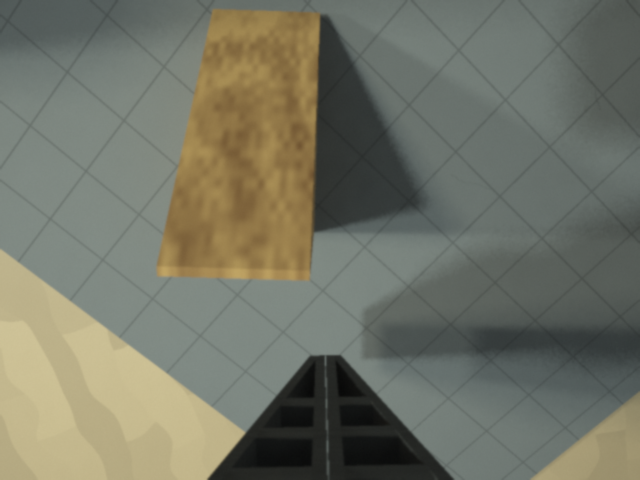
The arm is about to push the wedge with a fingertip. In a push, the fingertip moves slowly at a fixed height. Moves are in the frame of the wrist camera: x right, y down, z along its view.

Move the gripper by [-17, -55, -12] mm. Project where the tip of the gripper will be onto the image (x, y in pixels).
[258, 177]

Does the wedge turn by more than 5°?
No
